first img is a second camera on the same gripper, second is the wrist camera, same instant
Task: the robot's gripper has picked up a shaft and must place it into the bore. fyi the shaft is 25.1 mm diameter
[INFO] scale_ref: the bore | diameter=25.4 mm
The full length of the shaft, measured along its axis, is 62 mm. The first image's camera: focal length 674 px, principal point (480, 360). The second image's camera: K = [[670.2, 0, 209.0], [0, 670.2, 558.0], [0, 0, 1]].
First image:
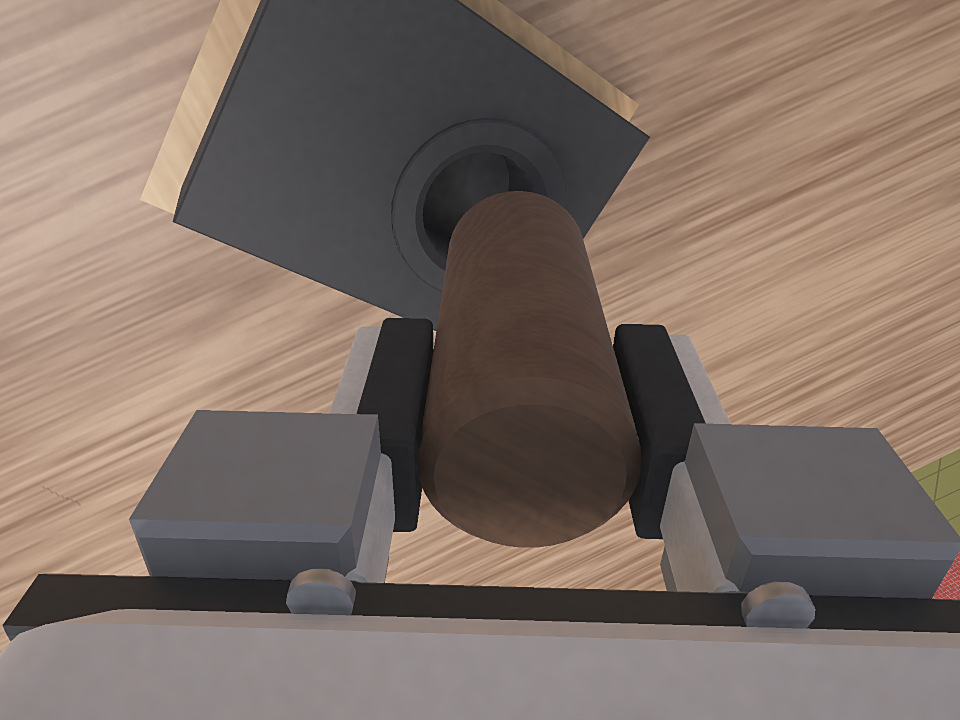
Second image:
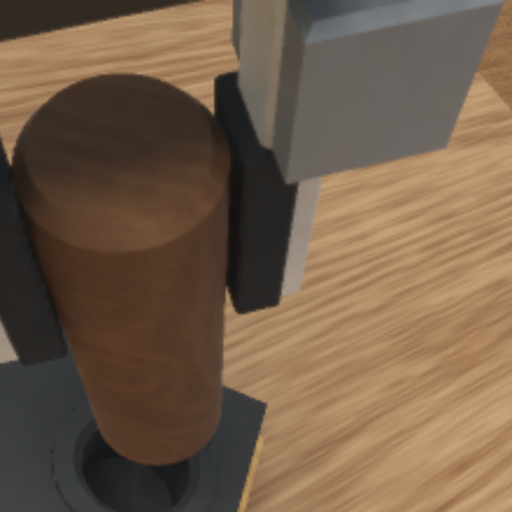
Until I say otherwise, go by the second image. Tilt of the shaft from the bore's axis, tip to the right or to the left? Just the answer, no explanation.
right

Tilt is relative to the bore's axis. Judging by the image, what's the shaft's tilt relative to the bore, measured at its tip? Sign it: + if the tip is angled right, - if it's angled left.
14°

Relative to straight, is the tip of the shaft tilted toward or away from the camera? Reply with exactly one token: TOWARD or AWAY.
AWAY

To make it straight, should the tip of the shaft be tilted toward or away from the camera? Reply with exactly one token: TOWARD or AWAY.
TOWARD

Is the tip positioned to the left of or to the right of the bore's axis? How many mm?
0 mm
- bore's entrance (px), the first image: (483, 215)
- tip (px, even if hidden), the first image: (515, 252)
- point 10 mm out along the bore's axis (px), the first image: (497, 231)
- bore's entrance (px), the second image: (138, 462)
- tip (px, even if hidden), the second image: (158, 411)
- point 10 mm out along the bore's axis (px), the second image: (147, 440)
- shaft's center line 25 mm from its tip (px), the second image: (147, 338)
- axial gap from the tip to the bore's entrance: 21 mm
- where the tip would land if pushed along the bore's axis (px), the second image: (138, 462)
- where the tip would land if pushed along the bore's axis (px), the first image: (482, 214)
